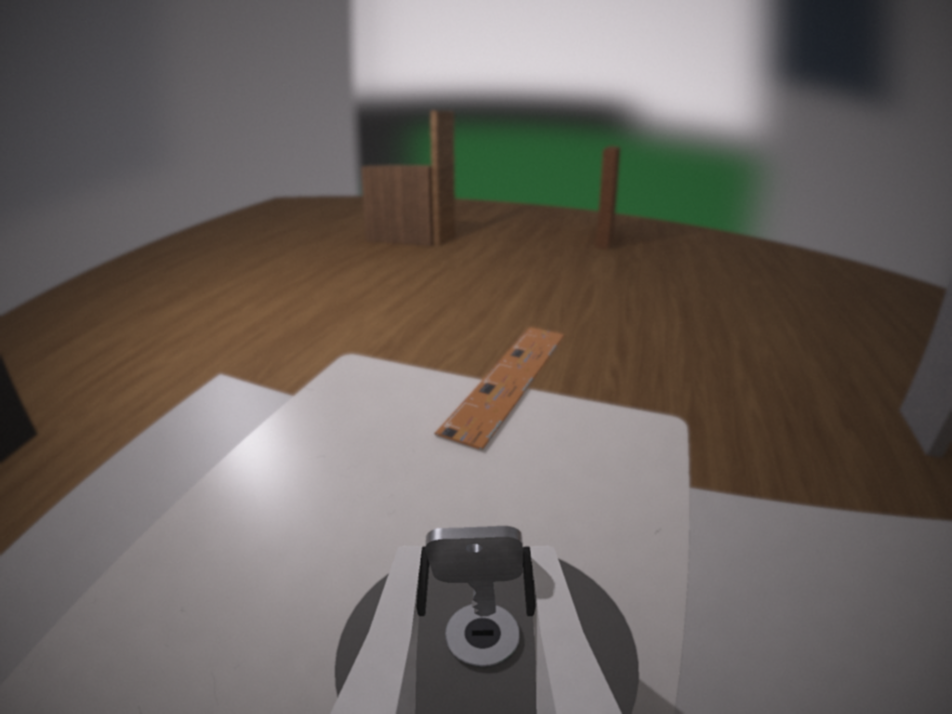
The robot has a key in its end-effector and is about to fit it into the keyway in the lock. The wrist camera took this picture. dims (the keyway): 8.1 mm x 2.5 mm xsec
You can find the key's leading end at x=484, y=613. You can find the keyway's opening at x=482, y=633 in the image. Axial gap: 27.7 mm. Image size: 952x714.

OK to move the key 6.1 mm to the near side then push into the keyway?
Not yet. That move goes the wrong way. Tilt the key's back end 3.8° right and 5.7° to the far side, pivoting on its tip. Move the key 6.1 mm to the far side. Then slide it straight in.
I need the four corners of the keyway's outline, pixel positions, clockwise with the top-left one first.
x=471, y=630, x=493, y=629, x=493, y=635, x=471, y=635
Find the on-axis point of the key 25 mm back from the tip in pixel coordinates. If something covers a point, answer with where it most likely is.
x=479, y=580
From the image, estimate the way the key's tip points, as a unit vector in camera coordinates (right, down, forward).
[0.07, 0.81, 0.58]
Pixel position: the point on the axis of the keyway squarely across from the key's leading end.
x=483, y=597
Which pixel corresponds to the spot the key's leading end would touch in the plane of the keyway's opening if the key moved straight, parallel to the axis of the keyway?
x=483, y=647
